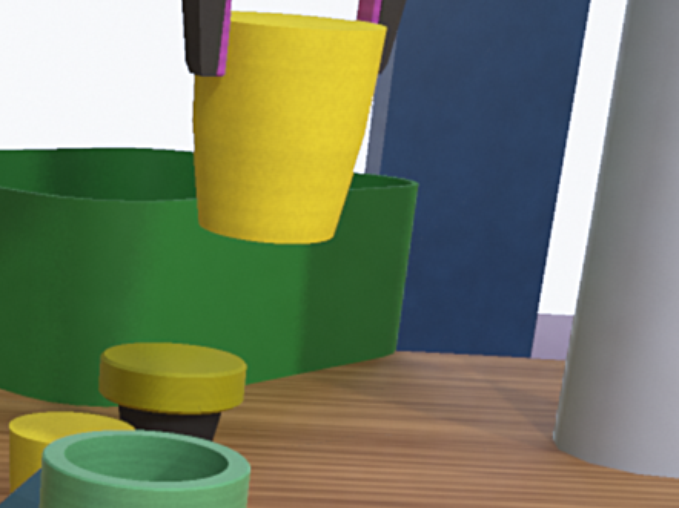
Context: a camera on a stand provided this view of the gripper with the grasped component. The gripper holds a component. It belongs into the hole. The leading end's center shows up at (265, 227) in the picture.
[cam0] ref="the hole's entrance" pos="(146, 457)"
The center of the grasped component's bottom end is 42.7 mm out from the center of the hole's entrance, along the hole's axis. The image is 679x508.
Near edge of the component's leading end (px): (266, 242)
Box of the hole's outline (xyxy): [64, 435, 228, 481]
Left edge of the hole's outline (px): (64, 450)
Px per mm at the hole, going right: 5.4
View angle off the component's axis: 78.7°
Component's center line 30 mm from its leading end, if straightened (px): (283, 48)
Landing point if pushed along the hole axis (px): (242, 459)
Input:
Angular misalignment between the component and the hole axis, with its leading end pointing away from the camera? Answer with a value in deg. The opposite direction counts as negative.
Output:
+4.5
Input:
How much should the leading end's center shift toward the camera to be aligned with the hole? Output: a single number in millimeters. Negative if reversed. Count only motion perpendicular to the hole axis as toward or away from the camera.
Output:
+4
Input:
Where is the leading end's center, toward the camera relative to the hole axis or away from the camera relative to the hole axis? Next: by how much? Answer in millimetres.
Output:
Away, 4 mm
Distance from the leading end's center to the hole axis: 18 mm
